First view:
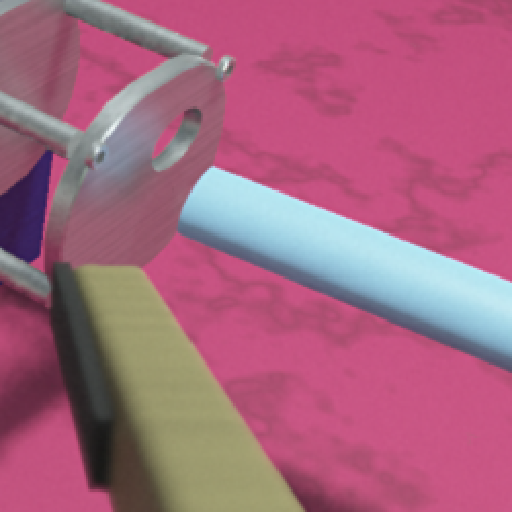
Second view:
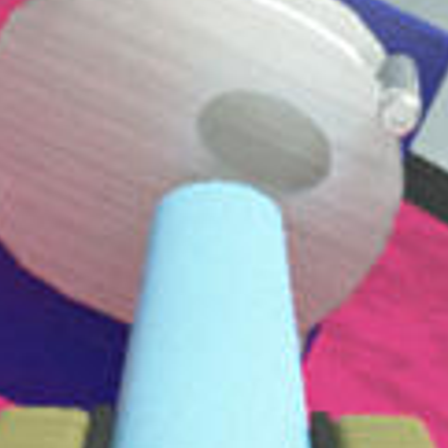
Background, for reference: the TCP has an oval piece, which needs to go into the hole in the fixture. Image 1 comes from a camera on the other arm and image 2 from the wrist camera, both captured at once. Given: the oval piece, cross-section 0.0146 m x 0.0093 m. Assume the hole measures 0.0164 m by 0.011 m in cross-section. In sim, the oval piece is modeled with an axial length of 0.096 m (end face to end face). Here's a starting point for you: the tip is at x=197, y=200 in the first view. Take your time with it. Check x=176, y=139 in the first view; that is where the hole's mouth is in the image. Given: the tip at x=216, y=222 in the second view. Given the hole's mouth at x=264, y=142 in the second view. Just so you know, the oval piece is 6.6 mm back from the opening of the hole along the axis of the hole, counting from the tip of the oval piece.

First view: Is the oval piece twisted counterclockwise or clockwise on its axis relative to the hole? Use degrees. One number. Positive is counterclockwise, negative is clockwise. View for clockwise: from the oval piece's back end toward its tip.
23
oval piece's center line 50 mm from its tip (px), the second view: x=212, y=357
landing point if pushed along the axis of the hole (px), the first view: x=165, y=185
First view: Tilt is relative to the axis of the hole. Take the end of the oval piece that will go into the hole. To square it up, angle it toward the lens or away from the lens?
Away from the lens
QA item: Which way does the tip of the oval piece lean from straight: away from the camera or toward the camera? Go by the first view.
The tip leans 3° toward the camera.
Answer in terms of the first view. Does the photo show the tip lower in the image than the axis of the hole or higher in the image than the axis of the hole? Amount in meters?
lower, 0.008 m
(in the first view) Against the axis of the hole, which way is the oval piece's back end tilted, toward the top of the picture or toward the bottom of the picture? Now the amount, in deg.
up, 4°
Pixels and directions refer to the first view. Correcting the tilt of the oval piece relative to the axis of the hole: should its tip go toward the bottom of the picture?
no
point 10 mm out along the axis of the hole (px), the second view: x=258, y=158
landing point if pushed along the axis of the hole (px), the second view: x=221, y=210
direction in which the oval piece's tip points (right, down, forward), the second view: [-0.03, -0.25, 0.97]
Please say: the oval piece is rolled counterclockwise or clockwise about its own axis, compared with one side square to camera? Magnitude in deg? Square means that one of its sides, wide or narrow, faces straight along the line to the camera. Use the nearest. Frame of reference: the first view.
clockwise, 32°
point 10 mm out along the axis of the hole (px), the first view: x=225, y=161
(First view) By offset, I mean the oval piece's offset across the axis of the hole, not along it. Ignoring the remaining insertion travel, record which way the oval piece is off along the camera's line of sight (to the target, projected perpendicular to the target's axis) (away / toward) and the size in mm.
Away, 5 mm
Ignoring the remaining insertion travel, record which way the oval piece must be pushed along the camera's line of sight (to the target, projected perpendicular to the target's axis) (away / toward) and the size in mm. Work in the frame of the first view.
Toward, 5 mm
